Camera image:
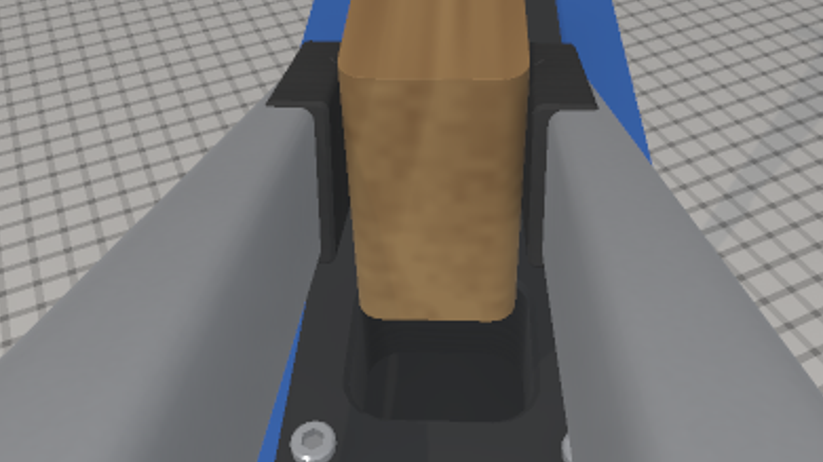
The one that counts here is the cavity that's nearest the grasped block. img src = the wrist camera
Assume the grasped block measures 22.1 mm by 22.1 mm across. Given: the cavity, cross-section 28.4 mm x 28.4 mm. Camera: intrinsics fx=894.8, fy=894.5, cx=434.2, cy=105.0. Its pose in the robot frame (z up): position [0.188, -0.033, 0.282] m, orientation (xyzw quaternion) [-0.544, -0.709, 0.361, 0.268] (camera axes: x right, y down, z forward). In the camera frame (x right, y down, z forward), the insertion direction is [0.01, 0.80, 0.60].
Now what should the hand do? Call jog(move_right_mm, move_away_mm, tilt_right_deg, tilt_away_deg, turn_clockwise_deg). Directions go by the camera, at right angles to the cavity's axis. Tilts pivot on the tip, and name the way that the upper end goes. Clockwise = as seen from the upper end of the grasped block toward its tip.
jog(0.5, -0.3, 0, 0, 0)
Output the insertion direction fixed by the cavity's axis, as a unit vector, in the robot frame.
[0.00, 0.00, -1.00]
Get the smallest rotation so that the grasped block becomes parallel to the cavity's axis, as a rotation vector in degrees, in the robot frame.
[0, 0, 0]
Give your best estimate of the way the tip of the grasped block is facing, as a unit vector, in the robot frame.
[0.00, 0.00, -1.00]
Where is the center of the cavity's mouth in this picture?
(442, 339)
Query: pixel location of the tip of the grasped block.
(438, 261)
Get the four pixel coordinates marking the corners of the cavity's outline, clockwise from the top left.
(363, 271), (527, 274), (536, 419), (344, 415)
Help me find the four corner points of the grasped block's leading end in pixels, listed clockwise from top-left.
(371, 209), (511, 211), (516, 322), (356, 318)
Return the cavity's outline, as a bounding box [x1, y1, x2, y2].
[344, 271, 536, 419]
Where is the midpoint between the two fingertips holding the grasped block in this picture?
(438, 111)
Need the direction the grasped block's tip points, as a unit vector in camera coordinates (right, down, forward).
[0.01, 0.80, 0.60]
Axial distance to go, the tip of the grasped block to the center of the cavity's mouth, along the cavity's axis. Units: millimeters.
18 mm
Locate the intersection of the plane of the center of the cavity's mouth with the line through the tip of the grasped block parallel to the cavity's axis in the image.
(439, 338)
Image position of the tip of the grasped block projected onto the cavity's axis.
(442, 263)
